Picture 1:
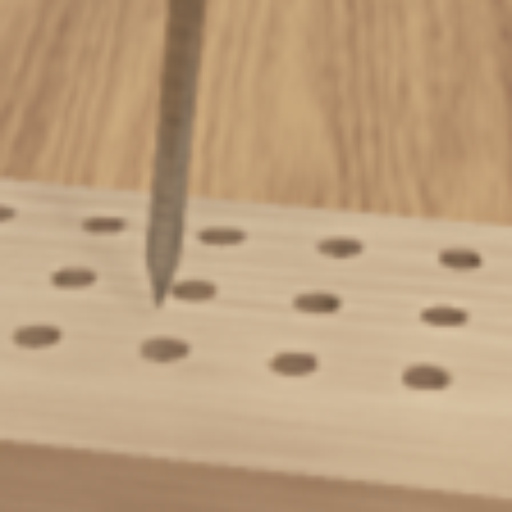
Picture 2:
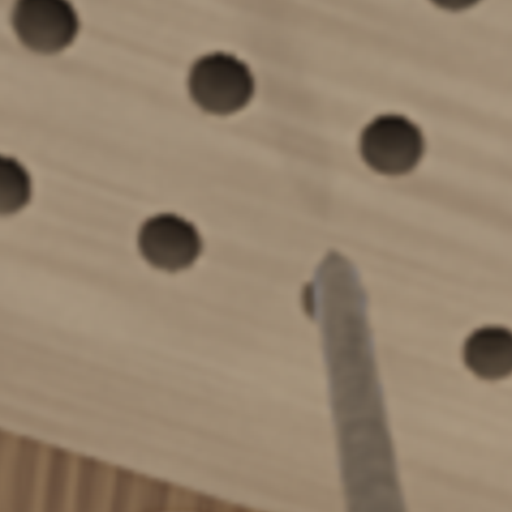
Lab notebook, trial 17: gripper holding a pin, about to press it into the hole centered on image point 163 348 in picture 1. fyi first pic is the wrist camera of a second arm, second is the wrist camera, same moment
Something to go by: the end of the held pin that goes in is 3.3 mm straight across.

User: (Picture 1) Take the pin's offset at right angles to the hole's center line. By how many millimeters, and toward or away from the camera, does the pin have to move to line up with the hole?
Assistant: 4.5 mm toward the camera.
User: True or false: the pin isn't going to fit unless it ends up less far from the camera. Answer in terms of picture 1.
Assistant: True
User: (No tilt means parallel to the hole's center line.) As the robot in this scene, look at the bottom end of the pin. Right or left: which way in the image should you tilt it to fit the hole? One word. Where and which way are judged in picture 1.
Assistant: right
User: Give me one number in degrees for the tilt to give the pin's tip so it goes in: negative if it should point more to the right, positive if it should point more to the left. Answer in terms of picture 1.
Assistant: -7°
